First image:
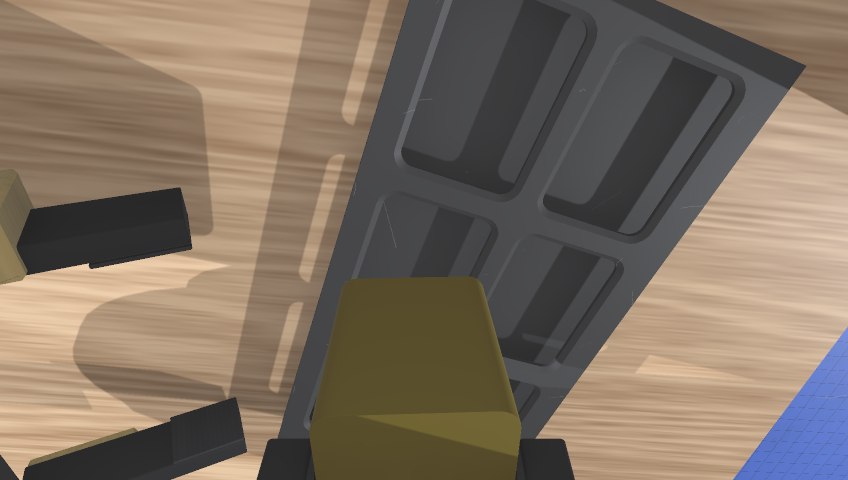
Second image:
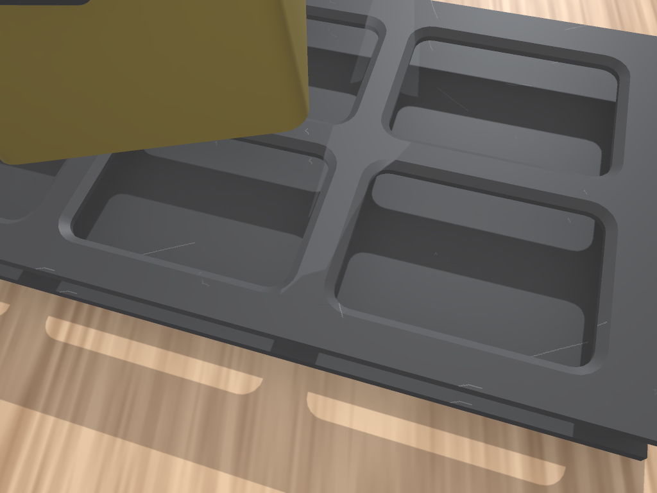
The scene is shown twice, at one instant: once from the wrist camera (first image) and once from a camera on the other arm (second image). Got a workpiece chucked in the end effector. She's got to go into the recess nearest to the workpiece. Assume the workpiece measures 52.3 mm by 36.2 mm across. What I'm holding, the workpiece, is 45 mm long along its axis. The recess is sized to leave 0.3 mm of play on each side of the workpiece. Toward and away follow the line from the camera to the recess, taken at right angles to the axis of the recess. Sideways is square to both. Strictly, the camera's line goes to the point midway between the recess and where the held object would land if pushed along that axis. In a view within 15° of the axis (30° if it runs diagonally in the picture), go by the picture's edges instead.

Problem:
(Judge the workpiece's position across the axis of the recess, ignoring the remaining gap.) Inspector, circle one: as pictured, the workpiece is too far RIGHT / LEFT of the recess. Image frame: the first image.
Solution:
Left

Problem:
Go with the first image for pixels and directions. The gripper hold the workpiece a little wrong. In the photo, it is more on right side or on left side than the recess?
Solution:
Left side

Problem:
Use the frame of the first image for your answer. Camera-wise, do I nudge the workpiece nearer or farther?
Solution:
nearer

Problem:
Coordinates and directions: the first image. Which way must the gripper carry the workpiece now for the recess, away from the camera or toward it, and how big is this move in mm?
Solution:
Toward the camera, 1.8 mm.

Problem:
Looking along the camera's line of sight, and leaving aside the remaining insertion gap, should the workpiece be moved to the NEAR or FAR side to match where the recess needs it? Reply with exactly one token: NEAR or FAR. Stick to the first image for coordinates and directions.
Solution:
NEAR

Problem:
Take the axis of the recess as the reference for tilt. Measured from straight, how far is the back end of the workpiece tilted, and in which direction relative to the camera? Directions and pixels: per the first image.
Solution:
5°, toward the camera

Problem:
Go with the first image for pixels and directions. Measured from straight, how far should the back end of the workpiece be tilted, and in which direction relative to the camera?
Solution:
5°, away from the camera

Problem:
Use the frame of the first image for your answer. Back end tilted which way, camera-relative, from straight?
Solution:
Toward the camera.

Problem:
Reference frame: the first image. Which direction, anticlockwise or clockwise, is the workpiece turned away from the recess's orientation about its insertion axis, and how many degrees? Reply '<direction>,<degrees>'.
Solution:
anticlockwise,19

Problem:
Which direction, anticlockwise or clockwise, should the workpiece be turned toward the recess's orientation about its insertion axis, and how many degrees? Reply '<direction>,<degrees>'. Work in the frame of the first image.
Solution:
clockwise,19
